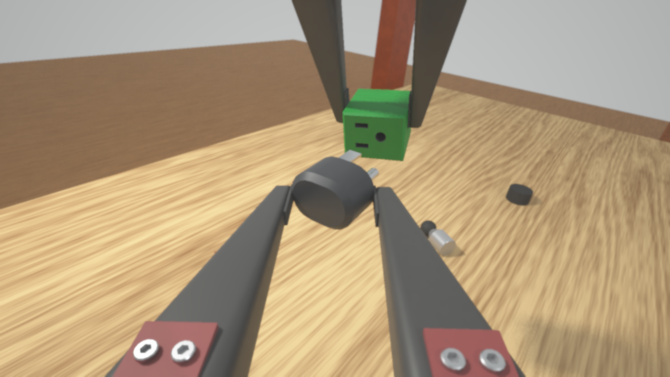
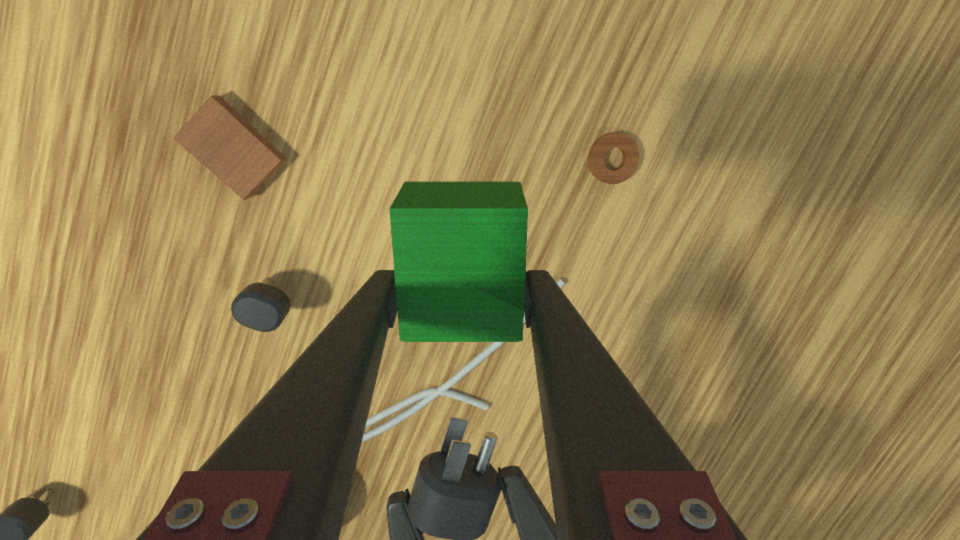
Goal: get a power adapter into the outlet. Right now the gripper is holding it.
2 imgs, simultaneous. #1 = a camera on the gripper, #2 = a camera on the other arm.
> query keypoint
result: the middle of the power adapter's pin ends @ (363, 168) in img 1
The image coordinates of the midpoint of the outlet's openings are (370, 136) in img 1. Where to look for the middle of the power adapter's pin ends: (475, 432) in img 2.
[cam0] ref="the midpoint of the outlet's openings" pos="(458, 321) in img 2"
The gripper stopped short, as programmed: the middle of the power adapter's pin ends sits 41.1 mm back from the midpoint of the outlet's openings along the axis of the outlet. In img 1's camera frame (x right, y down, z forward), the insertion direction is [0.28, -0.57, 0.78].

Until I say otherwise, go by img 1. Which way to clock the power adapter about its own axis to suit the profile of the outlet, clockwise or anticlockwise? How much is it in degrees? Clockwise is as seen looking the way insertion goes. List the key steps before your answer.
Across its tip, its midline runs from (349, 162) to (379, 173)
Matched to the outlet, that would run from (348, 164) to (379, 172)
So it's rolled about 6° clockwise
=> 6° anticlockwise
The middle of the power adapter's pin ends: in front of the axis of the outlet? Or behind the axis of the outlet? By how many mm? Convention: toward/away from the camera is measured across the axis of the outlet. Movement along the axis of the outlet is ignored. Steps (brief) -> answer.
Img 1: tip at (363, 168), outlet at (370, 136)
Img 2: tip at (475, 432), outlet at (458, 321)
Let g be the gap along the axis, d the offset away from img 1's camera, and s the offset to the right in img 1
s ≈ 3.5 mm
In img 1 it looks 14.8 mm out along the axis: 0.48 g + 0.88 d - 0.02 s = 14.8
In img 2 it looks 37.8 mm out along the axis: 0.87 g - 0.47 d - 0.15 s = 37.8
Solving: g = 41.1 mm, d = -5.5 mm
=> 5.5 mm in front
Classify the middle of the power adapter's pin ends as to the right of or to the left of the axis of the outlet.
right
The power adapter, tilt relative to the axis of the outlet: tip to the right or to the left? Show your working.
Tip at (363, 168)
30 mm back along its center line: (329, 195)
If it were straight, that would be at (347, 205)
The difference has a component of 21.5 px to the left
At about 2.43 px/mm, that's 21.5 / 2.43 = 8.8 mm
Its back end leans asin(8.8 / 30) = 17° that way, so its tip points to the right
=> right
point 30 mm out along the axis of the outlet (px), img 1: (358, 162)
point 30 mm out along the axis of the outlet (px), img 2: (459, 398)
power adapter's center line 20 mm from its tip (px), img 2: (459, 478)
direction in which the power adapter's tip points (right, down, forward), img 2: [0.27, -0.91, -0.30]
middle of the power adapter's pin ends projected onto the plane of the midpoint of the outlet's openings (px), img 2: (474, 327)
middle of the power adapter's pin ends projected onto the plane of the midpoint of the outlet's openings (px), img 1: (379, 130)
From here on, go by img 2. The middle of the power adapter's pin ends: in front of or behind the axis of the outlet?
in front
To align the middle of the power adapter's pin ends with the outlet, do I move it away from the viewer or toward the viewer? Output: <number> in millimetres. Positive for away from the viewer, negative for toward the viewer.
4.0
